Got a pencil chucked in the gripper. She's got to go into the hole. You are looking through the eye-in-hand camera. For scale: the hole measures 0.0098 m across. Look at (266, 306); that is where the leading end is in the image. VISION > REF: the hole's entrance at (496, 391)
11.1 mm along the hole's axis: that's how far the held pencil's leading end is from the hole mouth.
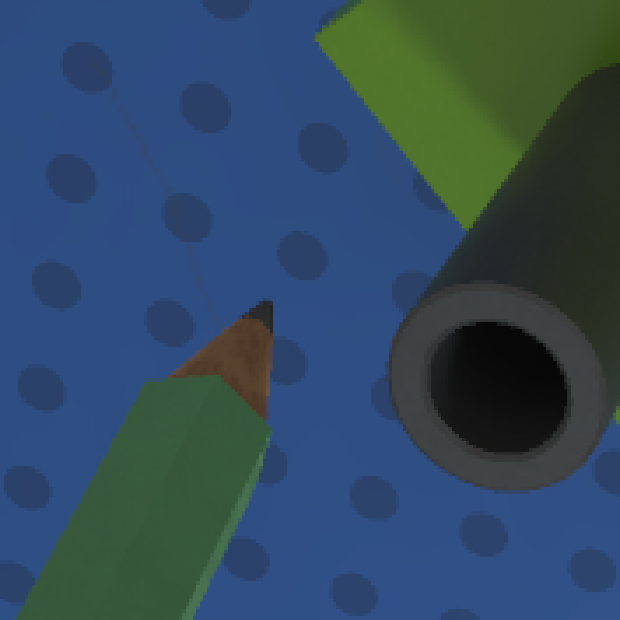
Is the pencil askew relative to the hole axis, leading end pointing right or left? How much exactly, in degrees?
2 degrees left
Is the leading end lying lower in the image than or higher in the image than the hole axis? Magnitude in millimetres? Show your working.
Leading end at (266, 306), hole at (496, 391)
Gap along the axis ≈ 11.1 mm
Pushed straight in, it lands at (317, 244)
Its miss has a component of 141.7 px up in the image
Scale that way ≈ 13.97 px/mm
Offset = 141.7 / 13.97 = 10.1 mm
=> 10.1 mm higher
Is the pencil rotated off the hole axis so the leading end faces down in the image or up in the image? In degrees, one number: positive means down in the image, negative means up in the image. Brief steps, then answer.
Leading end at (266, 306)
30 mm back along its center line: (139, 555)
If it were straight, that would be at (107, 500)
The difference has a component of 56.7 px down in the image
At about 15.98 px/mm, that's 56.7 / 15.98 = 3.5 mm
Its tail end leans asin(3.5 / 30) = 7° that way, so its leading end points up in the image
=> -7
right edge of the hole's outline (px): (565, 394)
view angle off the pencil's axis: 33 degrees
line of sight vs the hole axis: 28 degrees
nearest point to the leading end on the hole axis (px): (454, 457)
